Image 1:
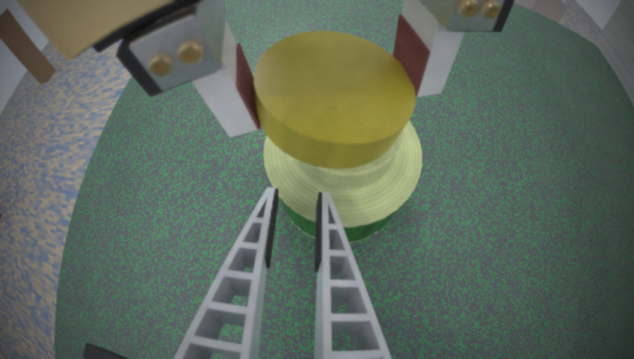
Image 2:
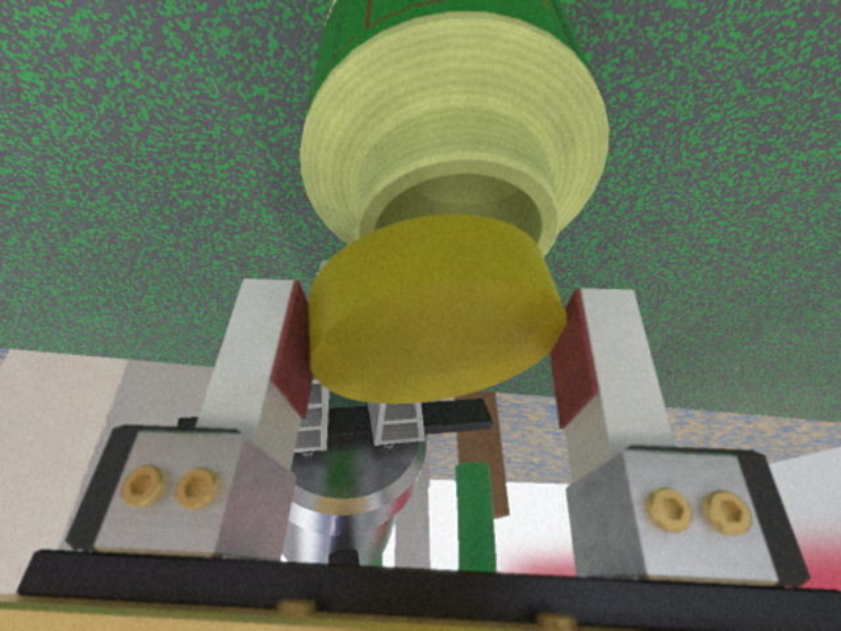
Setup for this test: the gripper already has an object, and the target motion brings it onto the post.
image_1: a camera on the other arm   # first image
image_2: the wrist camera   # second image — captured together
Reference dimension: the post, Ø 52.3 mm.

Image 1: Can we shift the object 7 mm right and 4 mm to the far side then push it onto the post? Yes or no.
No. Swing the object's tail end 8° left and 2° to the near side, pivoting on its leading end. Then make that move, and push it straight on.
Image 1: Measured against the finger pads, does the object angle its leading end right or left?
Left
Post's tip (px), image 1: [346, 121]
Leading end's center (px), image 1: [331, 104]
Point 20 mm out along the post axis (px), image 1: [349, 90]
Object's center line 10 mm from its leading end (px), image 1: [335, 86]
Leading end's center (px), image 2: [428, 298]
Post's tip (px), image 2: [457, 240]
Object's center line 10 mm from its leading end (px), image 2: [436, 334]
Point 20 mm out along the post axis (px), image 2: [462, 306]
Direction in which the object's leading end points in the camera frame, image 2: [-0.16, -0.84, 0.52]
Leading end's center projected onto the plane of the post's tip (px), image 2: [426, 247]
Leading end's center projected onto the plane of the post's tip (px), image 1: [330, 128]
